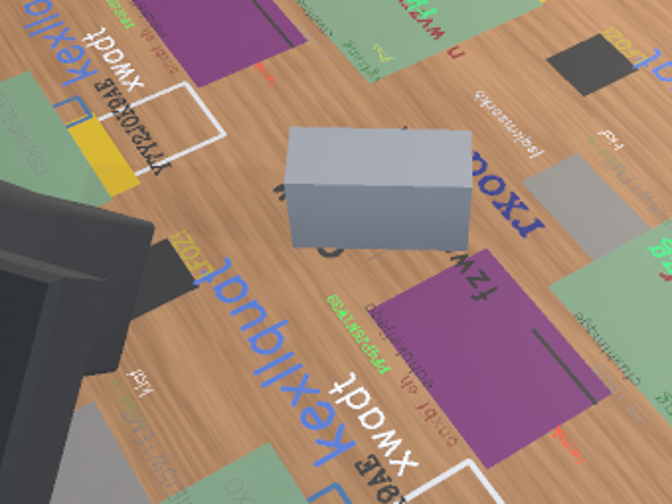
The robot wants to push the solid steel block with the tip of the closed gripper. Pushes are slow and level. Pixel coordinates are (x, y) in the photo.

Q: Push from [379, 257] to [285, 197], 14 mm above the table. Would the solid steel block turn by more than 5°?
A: Yes
